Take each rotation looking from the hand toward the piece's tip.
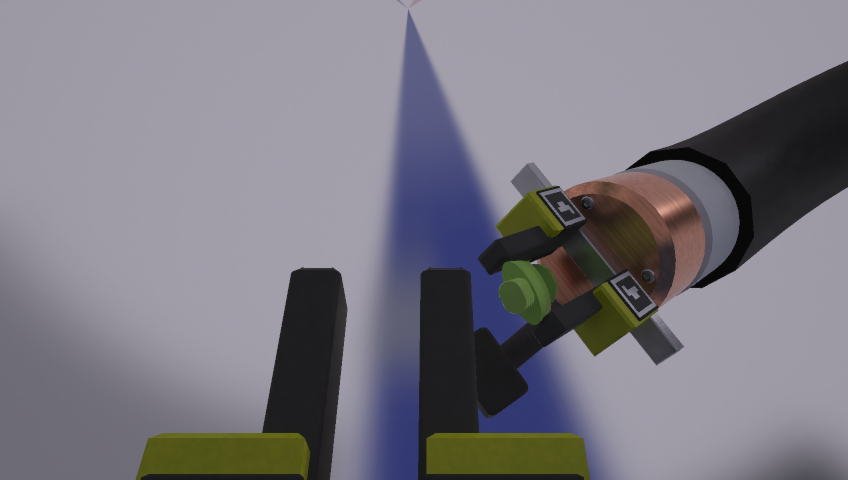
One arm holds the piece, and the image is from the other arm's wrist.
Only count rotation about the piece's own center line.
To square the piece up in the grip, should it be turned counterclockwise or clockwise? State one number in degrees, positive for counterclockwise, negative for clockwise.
-11
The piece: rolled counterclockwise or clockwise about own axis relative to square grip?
Counterclockwise
